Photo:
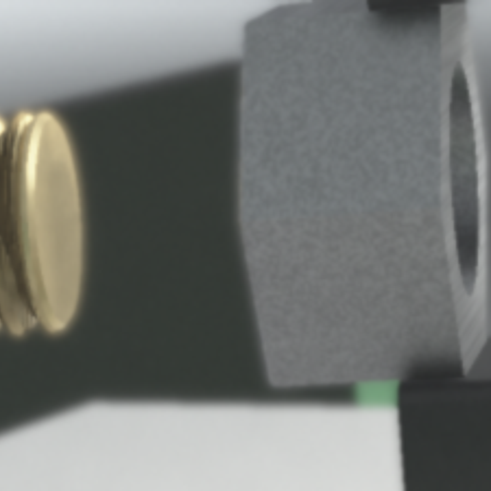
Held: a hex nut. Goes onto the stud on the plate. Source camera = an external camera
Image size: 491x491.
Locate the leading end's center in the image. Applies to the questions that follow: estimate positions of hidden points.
[272, 192]
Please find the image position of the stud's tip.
[58, 221]
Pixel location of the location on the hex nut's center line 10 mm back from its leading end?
[412, 182]
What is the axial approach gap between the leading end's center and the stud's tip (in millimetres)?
13.7 mm
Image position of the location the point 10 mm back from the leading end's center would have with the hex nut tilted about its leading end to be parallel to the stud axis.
[412, 181]
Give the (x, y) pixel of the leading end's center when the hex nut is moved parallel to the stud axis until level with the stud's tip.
[84, 207]
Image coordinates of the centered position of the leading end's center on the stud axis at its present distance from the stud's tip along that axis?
[252, 206]
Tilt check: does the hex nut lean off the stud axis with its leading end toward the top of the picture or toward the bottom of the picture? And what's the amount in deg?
up, 0.3°
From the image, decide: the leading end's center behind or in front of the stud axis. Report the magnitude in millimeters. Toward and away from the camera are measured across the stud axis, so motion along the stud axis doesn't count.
behind, 8.6 mm
